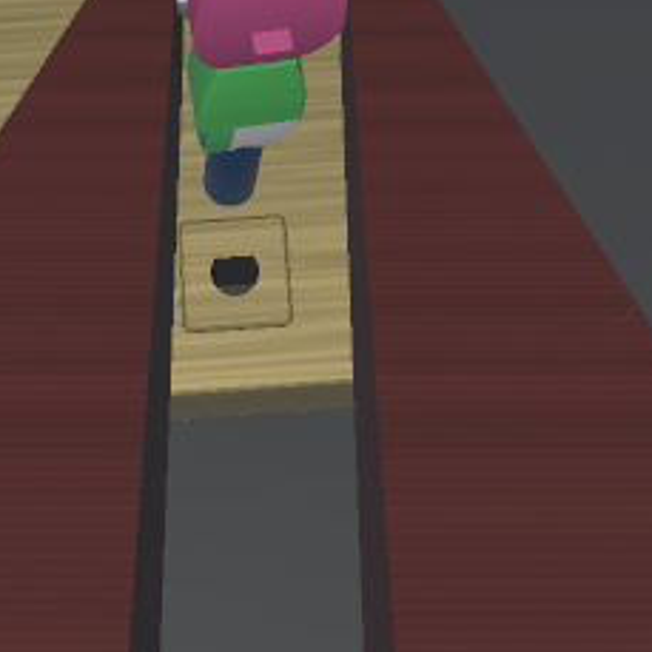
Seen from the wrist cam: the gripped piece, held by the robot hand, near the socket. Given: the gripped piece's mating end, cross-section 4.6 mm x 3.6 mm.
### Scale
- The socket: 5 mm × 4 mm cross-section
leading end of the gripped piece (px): [229, 182]
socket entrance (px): [234, 271]
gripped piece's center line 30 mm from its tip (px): [253, 40]
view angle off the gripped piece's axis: 20°
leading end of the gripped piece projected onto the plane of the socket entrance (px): [233, 257]
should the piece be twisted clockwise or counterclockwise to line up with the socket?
clockwise
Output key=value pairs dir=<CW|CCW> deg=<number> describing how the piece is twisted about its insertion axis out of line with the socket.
dir=CCW deg=6
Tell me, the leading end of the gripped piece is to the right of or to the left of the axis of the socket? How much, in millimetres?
left, 0.1 mm
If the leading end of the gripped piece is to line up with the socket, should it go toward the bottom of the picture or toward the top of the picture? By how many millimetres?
down, 1.4 mm
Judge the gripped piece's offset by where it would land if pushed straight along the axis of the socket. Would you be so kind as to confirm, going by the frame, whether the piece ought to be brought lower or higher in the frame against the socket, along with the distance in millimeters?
Lower, 1.4 mm
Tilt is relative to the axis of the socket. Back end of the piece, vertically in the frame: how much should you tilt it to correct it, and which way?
5°, down
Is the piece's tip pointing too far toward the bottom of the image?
Yes
